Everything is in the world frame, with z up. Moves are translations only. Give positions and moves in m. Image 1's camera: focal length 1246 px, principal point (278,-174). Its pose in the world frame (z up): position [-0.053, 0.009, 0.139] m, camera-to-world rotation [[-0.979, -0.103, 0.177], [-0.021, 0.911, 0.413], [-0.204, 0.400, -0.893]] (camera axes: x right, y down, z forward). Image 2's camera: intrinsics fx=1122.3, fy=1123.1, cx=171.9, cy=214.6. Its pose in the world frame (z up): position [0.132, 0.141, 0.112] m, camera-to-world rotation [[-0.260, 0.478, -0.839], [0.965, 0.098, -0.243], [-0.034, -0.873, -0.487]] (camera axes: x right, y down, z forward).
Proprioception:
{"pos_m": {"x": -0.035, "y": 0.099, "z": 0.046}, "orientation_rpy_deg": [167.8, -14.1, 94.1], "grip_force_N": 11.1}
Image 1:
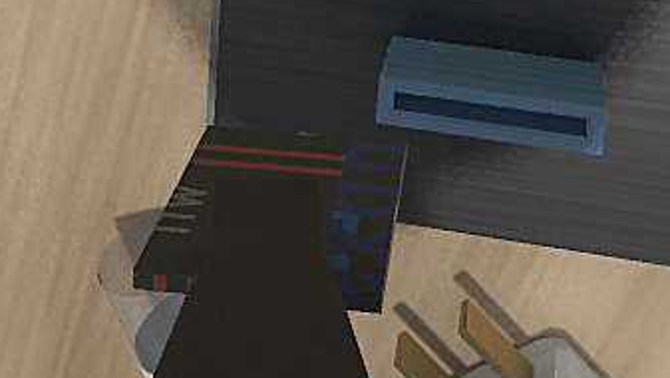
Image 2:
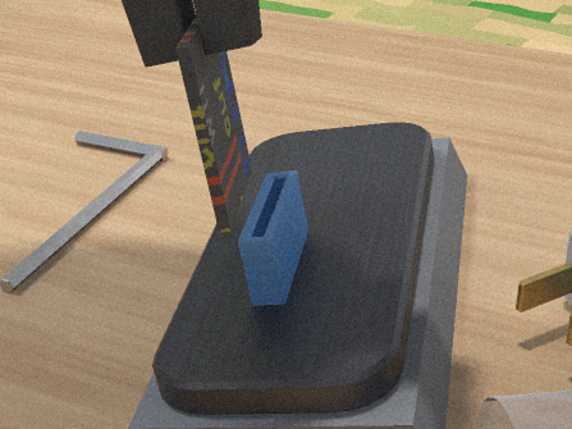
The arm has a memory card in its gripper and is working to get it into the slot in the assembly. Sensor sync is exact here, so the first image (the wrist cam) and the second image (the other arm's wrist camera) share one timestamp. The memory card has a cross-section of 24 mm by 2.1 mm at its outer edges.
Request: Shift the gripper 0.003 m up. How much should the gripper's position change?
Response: {"x": 0.000, "y": 0.000, "z": 0.003}
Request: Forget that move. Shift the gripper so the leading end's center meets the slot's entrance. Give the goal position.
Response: {"x": -0.056, "y": 0.101, "z": 0.034}
